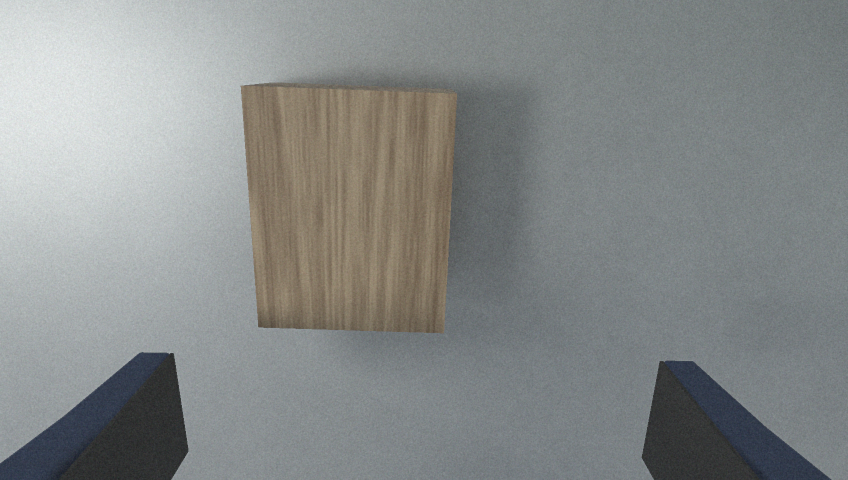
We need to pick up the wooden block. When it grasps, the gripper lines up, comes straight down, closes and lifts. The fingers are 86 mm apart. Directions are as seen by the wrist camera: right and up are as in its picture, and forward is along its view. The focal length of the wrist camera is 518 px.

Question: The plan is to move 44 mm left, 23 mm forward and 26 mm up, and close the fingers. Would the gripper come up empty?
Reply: Yes

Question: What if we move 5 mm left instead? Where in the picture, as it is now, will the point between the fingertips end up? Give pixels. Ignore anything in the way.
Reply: [392, 407]
